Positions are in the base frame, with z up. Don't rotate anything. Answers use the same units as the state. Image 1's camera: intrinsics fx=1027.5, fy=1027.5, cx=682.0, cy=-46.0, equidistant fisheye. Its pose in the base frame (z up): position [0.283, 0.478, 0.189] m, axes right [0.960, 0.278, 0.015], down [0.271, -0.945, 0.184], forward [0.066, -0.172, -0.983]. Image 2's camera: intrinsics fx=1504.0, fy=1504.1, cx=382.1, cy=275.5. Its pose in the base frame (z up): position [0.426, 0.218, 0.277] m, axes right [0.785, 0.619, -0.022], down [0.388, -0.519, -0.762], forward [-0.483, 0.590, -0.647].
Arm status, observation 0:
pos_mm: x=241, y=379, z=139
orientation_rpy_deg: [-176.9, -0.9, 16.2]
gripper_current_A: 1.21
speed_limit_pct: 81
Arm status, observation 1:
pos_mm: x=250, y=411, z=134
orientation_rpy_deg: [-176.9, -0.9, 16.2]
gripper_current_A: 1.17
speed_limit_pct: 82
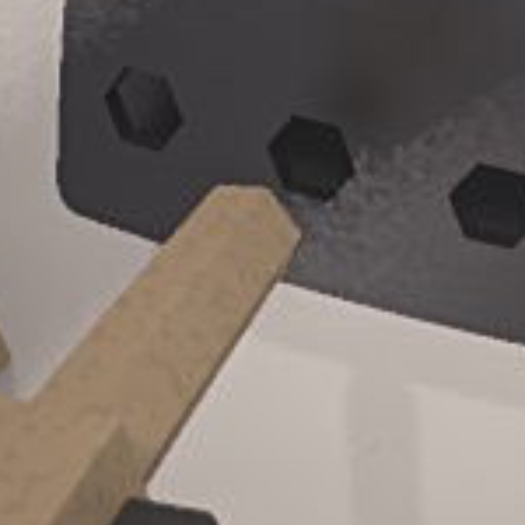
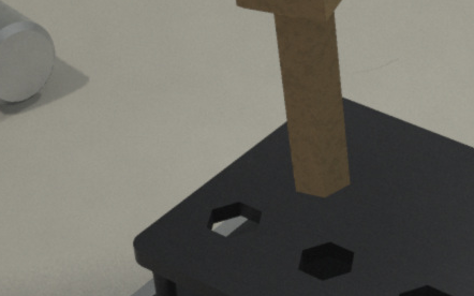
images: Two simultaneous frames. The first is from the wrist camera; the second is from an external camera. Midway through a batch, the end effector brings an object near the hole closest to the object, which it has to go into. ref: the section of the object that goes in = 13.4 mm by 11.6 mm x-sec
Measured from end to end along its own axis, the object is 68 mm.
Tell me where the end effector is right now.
x=250, y=411, z=134

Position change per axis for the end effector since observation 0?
x=9, y=32, z=-5
